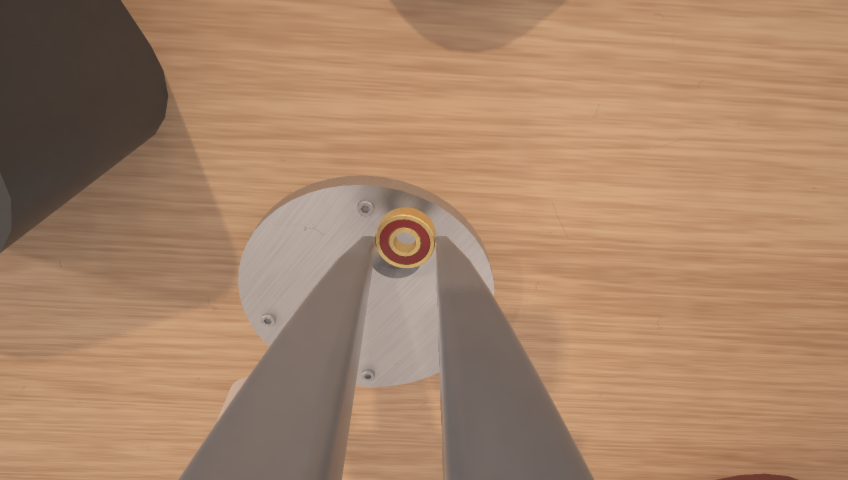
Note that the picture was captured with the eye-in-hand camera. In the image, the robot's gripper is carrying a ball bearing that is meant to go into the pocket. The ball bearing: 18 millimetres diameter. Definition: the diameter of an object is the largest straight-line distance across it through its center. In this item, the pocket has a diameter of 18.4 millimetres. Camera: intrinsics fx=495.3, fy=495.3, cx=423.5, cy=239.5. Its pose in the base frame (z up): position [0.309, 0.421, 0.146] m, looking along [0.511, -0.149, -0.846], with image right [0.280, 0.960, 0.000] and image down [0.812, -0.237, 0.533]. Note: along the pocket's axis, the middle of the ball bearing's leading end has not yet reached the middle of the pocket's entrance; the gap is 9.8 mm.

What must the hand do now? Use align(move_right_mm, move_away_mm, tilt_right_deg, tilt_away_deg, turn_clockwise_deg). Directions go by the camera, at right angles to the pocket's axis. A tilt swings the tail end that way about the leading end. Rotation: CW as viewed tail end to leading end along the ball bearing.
align(-3.0, 15.2, 5, 4, 0)
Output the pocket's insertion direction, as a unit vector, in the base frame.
[0.00, 0.00, -1.00]
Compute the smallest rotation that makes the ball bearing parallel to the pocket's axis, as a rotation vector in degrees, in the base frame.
[-3, 6, 0]
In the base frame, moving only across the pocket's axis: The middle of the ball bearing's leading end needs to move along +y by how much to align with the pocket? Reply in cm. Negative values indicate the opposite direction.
-0.8
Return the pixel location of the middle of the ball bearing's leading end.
[406, 234]
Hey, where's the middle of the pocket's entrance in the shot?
[395, 256]
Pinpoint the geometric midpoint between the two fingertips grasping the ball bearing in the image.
[405, 242]
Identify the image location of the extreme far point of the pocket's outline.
[394, 278]
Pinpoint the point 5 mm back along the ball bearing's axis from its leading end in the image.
[404, 241]
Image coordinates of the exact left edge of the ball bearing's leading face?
[377, 231]
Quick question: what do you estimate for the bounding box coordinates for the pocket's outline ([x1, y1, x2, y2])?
[368, 233, 422, 278]
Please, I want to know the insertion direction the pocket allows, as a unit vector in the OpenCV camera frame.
[0.00, -0.53, 0.85]
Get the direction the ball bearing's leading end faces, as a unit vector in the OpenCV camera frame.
[0.08, -0.46, 0.89]
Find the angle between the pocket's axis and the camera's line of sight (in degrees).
34.2°
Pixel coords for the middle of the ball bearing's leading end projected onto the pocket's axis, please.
[394, 273]
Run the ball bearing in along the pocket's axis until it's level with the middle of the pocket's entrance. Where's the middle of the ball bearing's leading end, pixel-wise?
[407, 218]
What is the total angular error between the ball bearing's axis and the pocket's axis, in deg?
6.8°
